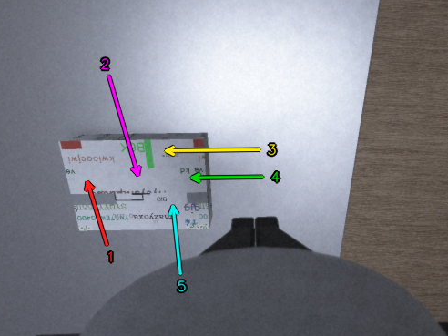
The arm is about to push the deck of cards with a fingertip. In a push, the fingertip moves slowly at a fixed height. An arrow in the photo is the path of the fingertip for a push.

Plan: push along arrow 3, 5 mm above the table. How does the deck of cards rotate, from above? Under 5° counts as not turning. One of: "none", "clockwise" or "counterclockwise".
counterclockwise
